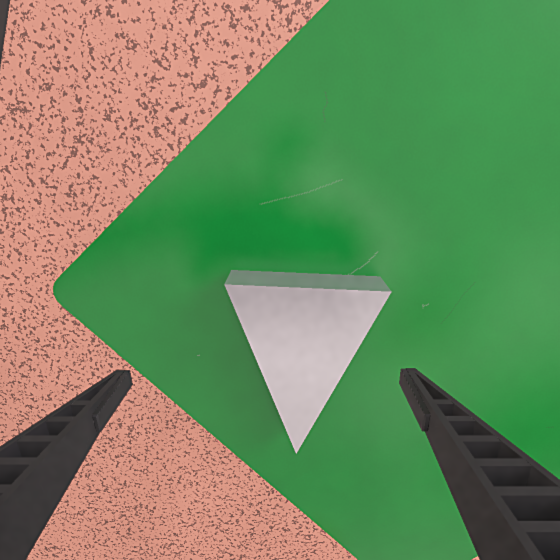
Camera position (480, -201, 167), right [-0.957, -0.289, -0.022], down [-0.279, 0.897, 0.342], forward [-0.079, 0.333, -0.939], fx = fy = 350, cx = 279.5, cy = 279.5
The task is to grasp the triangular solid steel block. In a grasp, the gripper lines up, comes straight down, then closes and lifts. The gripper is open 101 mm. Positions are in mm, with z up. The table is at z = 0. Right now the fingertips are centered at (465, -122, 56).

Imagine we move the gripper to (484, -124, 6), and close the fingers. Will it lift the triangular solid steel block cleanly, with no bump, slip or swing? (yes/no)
no

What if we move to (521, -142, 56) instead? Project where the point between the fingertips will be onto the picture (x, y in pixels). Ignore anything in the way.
(125, 290)

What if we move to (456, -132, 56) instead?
(295, 361)

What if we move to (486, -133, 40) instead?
(223, 319)

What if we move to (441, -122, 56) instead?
(324, 392)
